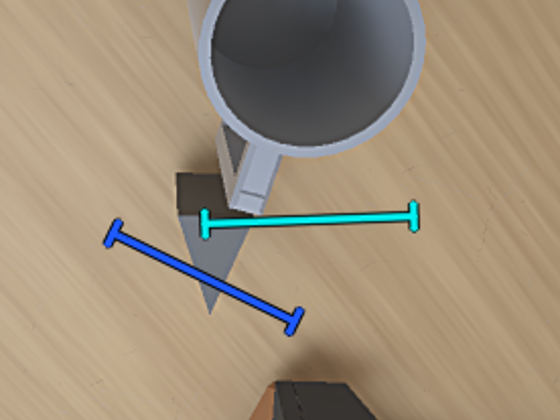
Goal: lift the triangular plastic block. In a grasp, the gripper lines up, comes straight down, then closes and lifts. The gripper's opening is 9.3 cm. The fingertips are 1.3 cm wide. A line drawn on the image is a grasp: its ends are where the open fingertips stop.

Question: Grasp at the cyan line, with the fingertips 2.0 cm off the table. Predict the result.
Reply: A finger hits the triangular plastic block on the way in.
